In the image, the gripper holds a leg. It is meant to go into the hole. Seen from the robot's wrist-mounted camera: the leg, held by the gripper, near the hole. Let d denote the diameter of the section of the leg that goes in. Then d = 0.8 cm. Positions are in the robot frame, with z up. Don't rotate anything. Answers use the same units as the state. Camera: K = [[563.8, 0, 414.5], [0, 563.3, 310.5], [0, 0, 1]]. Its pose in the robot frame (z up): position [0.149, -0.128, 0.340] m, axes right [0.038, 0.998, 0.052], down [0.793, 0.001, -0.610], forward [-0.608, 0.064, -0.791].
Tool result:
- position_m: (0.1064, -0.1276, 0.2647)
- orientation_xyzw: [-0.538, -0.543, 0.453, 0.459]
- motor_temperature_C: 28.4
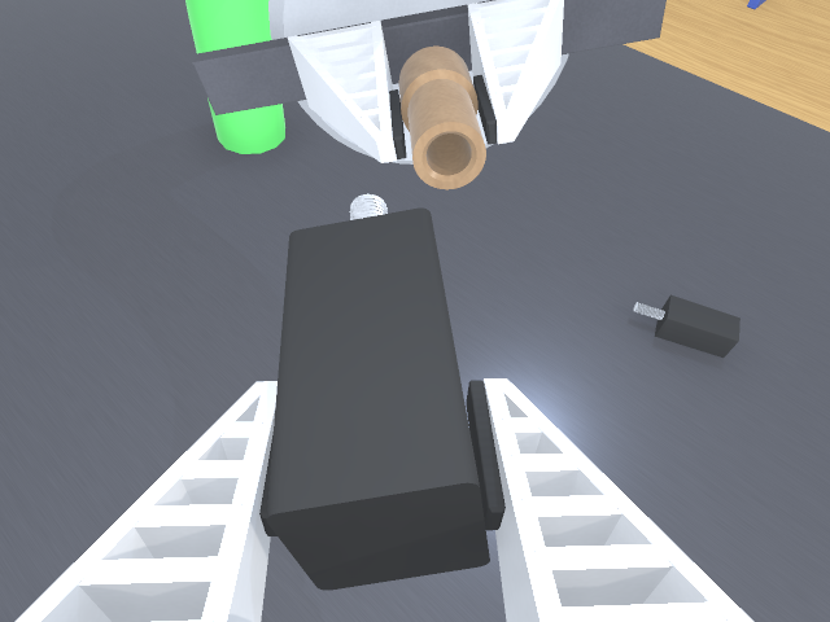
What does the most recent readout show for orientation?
[-0.538, -0.543, 0.453, 0.459]
